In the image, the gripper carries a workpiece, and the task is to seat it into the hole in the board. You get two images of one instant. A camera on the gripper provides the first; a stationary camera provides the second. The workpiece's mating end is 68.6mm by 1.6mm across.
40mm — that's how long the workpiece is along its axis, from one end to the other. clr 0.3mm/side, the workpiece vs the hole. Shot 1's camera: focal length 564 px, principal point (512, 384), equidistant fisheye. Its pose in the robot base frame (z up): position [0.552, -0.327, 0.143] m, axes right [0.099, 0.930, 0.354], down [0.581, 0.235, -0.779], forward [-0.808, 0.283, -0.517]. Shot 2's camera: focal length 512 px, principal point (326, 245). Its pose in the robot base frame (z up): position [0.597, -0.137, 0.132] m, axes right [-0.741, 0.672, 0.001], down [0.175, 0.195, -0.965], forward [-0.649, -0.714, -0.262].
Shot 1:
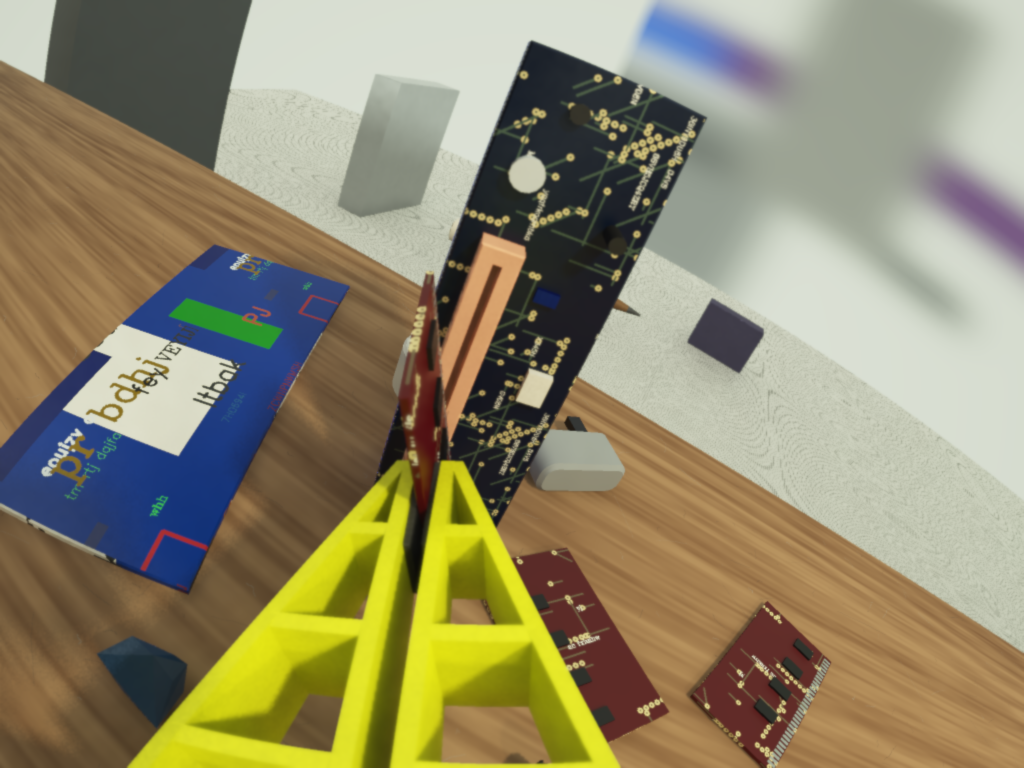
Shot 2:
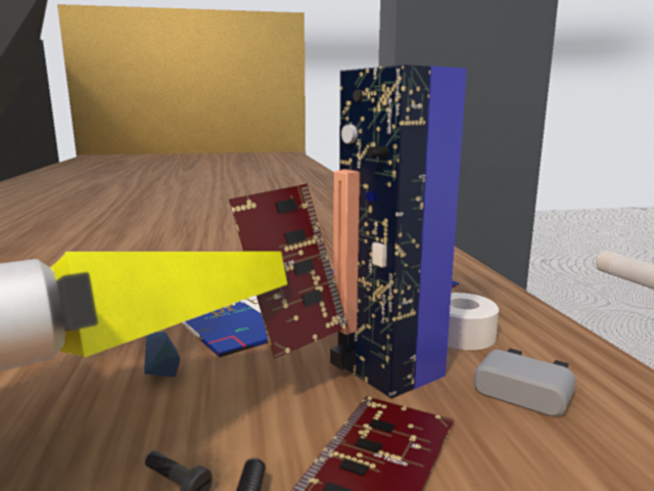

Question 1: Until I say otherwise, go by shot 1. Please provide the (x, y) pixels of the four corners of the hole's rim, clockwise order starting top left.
(491, 267), (501, 270), (418, 483), (411, 481)
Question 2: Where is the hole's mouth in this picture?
(449, 389)
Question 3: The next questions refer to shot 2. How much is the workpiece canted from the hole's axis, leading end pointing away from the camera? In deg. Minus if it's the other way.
2
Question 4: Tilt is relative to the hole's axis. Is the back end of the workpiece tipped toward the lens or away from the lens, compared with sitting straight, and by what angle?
Toward the lens, 2°
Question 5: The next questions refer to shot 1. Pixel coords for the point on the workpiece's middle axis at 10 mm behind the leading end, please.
(438, 430)
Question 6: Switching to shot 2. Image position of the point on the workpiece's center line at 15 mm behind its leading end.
(300, 263)
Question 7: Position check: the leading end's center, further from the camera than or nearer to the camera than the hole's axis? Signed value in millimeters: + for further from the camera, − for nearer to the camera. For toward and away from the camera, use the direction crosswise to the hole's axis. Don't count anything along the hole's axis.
1
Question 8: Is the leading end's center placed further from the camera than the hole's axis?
yes
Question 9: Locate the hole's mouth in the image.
(339, 254)
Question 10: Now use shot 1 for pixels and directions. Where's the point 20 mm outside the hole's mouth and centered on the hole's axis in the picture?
(440, 441)
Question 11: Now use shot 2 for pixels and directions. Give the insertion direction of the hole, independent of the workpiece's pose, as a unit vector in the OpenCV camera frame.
[0.81, -0.15, 0.56]
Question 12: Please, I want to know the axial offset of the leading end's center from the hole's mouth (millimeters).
6 mm
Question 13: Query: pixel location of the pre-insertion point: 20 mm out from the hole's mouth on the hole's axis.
(303, 262)
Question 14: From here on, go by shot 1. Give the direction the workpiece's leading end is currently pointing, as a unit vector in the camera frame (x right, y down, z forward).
[-0.02, -0.62, 0.79]
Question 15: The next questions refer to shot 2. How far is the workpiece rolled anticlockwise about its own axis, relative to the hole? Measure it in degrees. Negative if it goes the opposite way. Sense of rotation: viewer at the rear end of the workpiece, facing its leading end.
21
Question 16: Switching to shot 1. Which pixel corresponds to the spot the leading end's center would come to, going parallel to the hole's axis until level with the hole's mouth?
(444, 386)
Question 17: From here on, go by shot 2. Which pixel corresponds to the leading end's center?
(327, 255)
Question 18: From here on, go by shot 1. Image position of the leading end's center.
(442, 401)
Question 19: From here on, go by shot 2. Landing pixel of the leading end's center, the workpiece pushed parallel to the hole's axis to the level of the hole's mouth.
(337, 253)
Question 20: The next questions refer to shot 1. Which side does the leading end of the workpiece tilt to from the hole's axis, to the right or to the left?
left
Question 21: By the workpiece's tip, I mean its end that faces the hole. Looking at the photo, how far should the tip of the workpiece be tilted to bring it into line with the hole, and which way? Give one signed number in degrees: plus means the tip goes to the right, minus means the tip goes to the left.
3°
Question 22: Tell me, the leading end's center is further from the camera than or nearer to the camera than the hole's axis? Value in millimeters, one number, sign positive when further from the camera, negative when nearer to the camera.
-1
